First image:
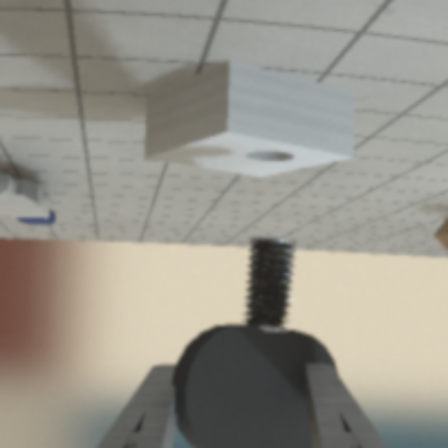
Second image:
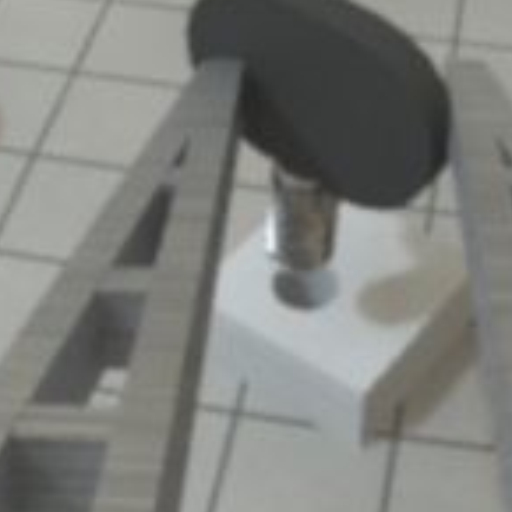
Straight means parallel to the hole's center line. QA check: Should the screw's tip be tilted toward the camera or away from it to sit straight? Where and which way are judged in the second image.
The tip should be tilted 2° toward the camera.

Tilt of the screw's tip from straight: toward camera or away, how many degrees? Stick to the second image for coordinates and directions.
Away, 2°

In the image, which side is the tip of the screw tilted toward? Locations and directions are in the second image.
Left

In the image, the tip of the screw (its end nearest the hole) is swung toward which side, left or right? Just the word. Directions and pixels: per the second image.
left

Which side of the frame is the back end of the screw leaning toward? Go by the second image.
Right

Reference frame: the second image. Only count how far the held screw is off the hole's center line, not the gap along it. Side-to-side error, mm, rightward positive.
-1 mm

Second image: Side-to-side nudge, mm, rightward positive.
1 mm

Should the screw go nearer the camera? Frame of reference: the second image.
No

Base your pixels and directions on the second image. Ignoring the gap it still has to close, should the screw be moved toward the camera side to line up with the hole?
No
